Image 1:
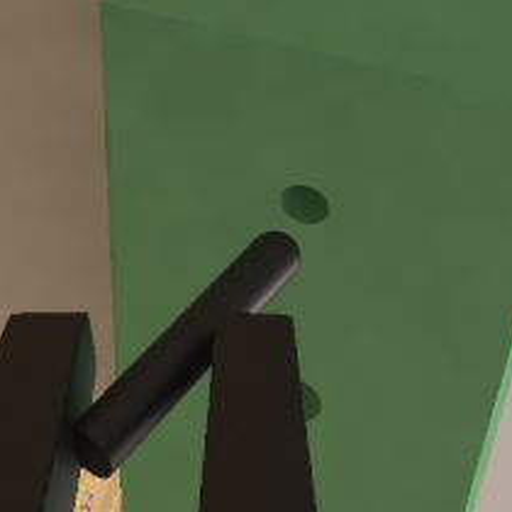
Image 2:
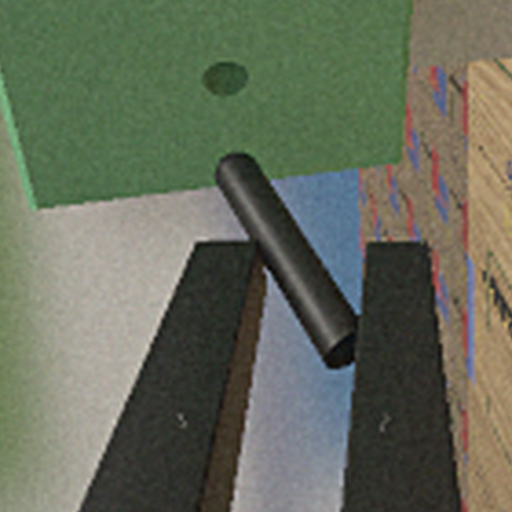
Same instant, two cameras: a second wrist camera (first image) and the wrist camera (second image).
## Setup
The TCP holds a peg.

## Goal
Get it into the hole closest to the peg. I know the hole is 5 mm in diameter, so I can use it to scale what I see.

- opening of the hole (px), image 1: (304, 204)
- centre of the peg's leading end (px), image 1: (288, 242)
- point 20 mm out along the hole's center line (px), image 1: (242, 360)
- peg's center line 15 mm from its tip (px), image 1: (187, 349)
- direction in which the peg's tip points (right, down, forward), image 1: [0.54, -0.51, 0.67]
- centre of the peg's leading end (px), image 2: (228, 160)
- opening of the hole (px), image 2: (225, 79)
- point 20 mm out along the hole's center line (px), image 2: (244, 210)
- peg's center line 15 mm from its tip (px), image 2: (289, 256)
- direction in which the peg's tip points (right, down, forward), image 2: [-0.52, -0.57, 0.63]
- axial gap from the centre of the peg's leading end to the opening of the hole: 9.0 mm
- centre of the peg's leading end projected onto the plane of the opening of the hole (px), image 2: (221, 105)
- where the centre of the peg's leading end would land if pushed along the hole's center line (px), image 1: (314, 178)

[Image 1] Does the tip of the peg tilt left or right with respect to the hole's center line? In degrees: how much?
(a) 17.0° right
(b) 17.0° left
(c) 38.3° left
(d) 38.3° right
a

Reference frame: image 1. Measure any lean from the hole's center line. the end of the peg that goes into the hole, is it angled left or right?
right

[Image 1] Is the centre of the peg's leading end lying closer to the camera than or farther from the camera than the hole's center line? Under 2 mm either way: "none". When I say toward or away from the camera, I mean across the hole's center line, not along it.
closer

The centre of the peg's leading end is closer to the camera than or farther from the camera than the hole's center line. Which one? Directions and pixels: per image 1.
closer

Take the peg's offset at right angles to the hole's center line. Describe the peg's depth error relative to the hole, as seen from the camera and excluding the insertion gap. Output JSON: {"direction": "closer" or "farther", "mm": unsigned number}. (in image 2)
{"direction": "farther", "mm": 3.8}

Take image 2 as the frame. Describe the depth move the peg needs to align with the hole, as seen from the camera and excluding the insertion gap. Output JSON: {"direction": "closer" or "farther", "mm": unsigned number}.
{"direction": "closer", "mm": 3.8}
